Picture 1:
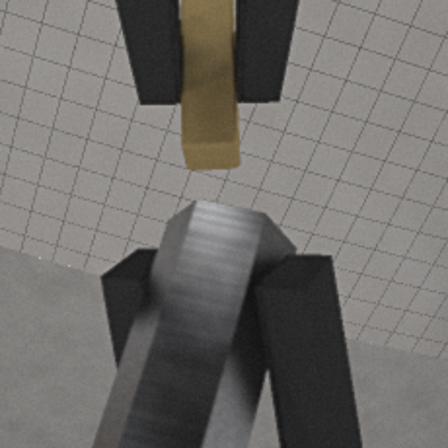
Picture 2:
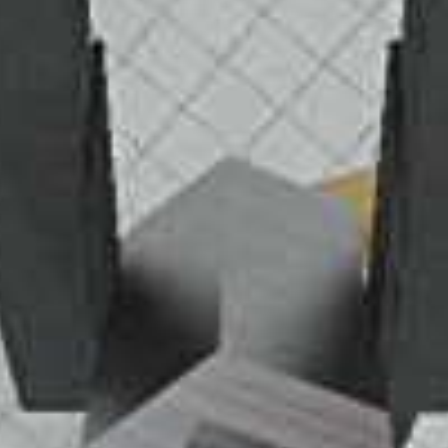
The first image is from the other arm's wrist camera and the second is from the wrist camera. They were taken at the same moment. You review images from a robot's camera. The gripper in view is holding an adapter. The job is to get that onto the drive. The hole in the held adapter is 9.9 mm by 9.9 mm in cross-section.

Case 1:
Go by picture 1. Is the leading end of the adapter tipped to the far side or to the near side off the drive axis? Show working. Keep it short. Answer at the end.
If it were straight, the adapter would be seen about 69° from end-on
It's seen about 63° from end-on
Its back end leans 69 - 63 = 6° to the near side, so its leading end points to the far side
Answer: far side

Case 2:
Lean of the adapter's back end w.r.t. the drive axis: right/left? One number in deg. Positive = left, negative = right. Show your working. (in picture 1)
Leading end at (232, 233)
30 mm back along its center line: (181, 405)
If it were straight, that would be at (238, 416)
The difference has a component of 56.0 px left
At about 6.81 px/mm, that's 56.0 / 6.81 = 8.2 mm
Its back end leans asin(8.2 / 30) = 16° that way, so its leading end points right
Answer: 16

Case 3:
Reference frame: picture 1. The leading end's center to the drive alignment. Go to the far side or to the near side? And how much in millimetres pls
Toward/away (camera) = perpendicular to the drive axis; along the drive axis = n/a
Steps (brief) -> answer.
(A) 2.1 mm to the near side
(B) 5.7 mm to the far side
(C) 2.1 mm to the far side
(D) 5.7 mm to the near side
Leading end at (232, 233), drive at (211, 160)
Gap along the axis ≈ 14.3 mm
Pushed straight on, it lands at (229, 154)
Its miss has a component of 5.5 px to the near side
Scale that way ≈ 2.6 px/mm
Offset = 5.5 / 2.6 = 2.1 mm
Answer: C
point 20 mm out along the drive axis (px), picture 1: (214, 270)
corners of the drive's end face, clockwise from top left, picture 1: (186, 150), (233, 148), (236, 168), (190, 171)
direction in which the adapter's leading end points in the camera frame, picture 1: [0.25, -0.74, 0.63]
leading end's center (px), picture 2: (245, 279)
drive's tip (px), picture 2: (320, 256)
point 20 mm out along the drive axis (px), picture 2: (276, 279)
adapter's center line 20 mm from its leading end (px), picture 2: (245, 366)
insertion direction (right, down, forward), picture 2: [0.19, -0.10, 0.98]
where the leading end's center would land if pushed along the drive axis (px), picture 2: (279, 263)

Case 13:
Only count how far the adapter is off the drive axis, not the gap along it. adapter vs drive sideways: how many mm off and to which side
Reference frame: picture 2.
3.7 mm, left

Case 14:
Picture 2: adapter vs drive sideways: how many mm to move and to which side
3.7 mm, right

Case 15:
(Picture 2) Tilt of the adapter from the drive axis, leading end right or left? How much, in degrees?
12 deg left

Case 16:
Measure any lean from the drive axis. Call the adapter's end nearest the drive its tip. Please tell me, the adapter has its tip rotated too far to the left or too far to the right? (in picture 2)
Too far to the left.
